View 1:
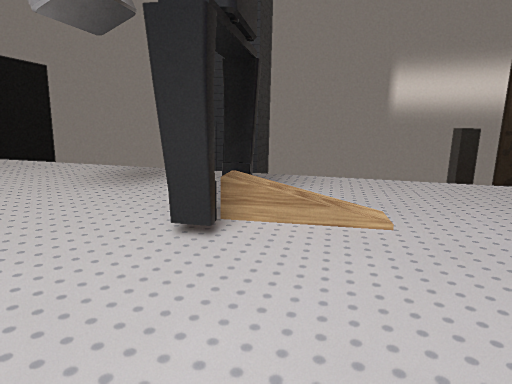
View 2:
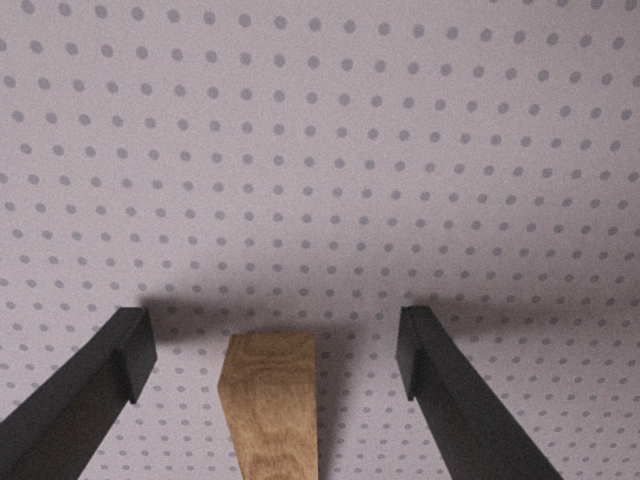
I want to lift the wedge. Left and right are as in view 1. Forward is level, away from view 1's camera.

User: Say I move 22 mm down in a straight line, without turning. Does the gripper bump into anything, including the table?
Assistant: Yes.
